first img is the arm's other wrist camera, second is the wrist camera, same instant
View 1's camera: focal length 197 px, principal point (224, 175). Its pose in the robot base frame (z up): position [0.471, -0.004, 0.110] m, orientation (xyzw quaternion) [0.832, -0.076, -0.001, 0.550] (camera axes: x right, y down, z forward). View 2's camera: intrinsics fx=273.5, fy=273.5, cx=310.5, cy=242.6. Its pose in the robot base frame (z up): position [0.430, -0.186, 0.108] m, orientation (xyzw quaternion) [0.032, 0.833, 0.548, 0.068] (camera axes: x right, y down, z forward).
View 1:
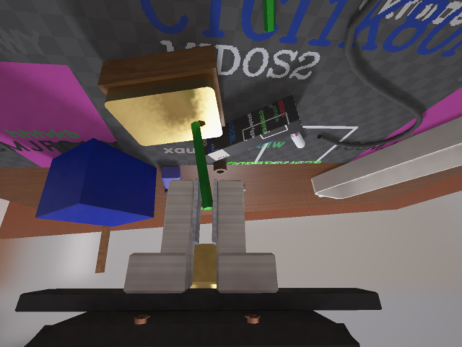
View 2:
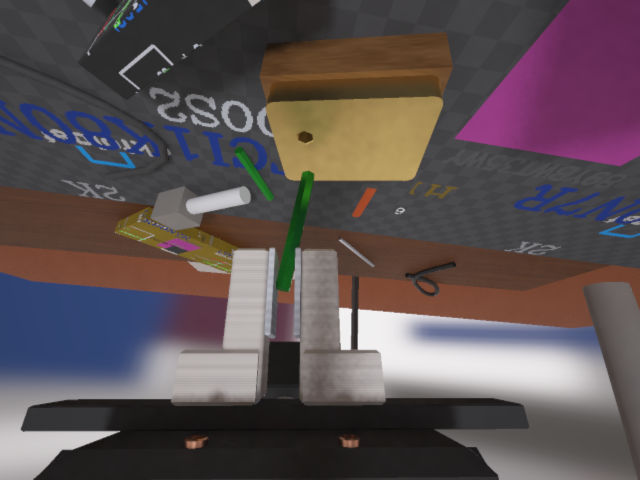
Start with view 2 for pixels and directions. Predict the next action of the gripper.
Swing the grasped bit's rear end 6 deg right, pivoting on its leading end. Turn it 7 deg counterclockwise, as seen from its rear end. Shift the grasped bit 3.1 mm left and 10.8 mm toward the camera. Then slide it straight in.
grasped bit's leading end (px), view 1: (195, 124)
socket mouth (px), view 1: (200, 123)
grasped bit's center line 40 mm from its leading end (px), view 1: (205, 189)
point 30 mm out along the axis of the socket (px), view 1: (202, 165)
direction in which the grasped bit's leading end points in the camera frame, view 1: [-0.18, -0.90, 0.39]
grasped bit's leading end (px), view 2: (308, 174)
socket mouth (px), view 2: (304, 137)
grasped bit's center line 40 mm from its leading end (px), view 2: (288, 263)
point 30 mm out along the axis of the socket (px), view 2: (297, 203)
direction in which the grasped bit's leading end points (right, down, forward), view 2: [0.18, -0.91, 0.38]
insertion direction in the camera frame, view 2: [0.08, -0.92, 0.39]
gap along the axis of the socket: 8.9 mm
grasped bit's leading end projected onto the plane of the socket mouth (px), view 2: (310, 157)
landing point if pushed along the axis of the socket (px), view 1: (195, 111)
